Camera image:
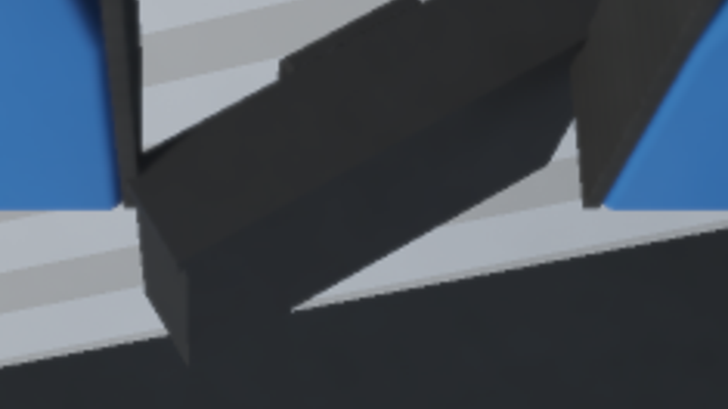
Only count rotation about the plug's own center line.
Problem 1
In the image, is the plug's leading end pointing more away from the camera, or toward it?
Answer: Away

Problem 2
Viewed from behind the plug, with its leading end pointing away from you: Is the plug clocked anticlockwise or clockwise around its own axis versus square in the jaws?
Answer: Anticlockwise

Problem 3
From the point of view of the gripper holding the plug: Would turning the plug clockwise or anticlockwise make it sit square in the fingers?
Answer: Clockwise

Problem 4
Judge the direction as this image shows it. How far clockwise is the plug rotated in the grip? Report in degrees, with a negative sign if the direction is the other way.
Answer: -30

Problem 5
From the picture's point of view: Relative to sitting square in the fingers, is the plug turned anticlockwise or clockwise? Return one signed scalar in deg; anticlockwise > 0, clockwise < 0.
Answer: 30
